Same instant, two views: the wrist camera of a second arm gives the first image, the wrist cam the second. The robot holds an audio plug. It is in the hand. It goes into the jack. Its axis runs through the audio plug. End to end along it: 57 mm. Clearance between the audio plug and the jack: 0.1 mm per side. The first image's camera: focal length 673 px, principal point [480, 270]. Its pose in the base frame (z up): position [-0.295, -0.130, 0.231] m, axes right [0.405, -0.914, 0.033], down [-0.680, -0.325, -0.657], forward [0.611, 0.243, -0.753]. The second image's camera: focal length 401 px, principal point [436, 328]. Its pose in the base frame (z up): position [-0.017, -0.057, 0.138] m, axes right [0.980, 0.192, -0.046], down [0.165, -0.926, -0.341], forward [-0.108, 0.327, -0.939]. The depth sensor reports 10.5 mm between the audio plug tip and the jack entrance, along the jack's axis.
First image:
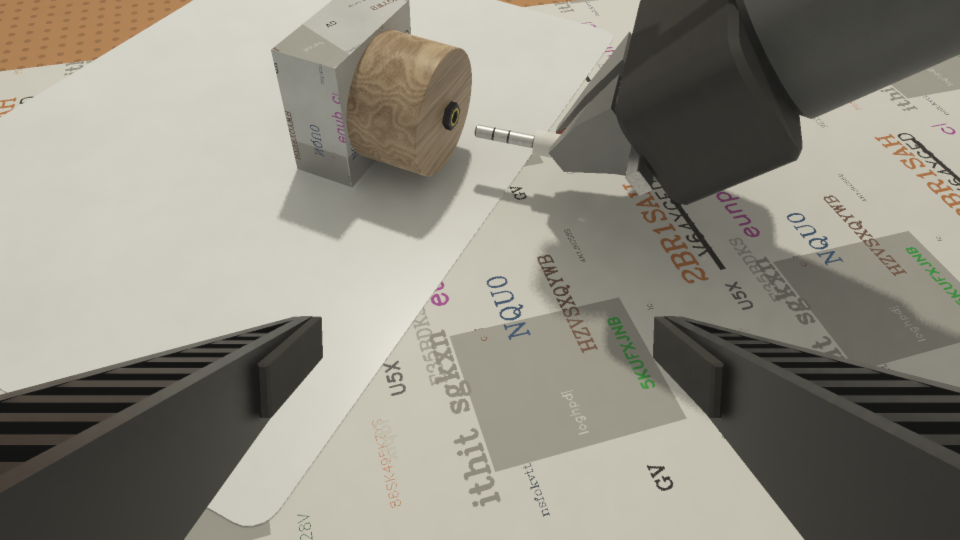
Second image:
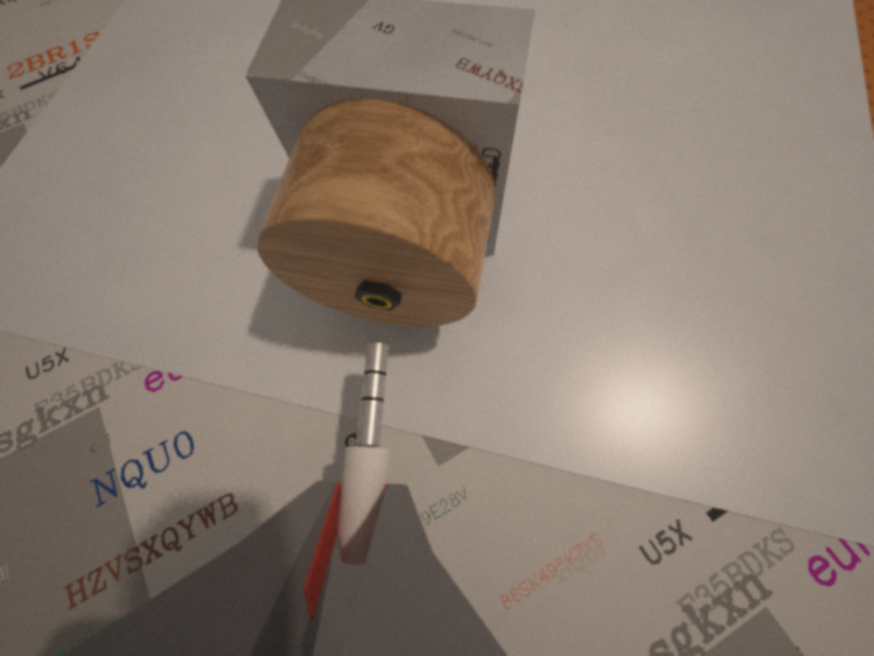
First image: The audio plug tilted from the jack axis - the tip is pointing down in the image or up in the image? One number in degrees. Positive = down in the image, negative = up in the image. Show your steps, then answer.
Tip at [475, 130]
30 mm back along its center line: [534, 142]
If it were straight, that would be at [532, 147]
The difference has a component of 6.0 px up in the image
At about 2.1 px/mm, that's 6.0 / 2.1 = 2.9 mm
Its back end leans asin(2.9 / 30) = 6° that way, so its tip points down in the image
Answer: 6

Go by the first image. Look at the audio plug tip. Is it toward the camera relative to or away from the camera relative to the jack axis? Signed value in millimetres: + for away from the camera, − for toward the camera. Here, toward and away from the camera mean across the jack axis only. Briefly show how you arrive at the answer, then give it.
The first image: tip at [475, 130], jack at [454, 117]
The second image: tip at [378, 342], jack at [376, 302]
Let g be the gap along the axis, d the offset away from the first image's camera, and s the offset downward in the first image
s ≈ 3.3 mm
In the first image it looks 11.6 mm out along the axis: 0.94 g + 0.34 d = 11.6
In the second image it looks 3.4 mm across the axis (right is positive): 0.92 d - 0.39 s = 3.4
Solving: g = 10.5 mm, d = 5.1 mm
Answer: 5.1

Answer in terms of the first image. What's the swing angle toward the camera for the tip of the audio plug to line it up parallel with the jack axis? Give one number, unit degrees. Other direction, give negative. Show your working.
If it were straight, the audio plug would be seen about 72° from end-on
It's seen about 79° from end-on
Its back end leans 79 - 72 = 7° away from the camera, so its tip points toward the camera
Answer: -7
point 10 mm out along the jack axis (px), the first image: [473, 122]
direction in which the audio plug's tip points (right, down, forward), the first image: [-0.96, -0.22, 0.15]
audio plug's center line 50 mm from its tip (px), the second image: [360, 530]
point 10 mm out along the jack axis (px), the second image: [368, 333]
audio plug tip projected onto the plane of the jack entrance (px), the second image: [386, 310]
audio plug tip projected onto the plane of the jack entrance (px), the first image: [456, 124]

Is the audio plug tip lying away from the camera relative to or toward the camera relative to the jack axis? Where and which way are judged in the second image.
away

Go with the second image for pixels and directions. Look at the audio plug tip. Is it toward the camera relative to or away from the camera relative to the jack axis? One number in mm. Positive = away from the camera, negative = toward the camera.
5.1
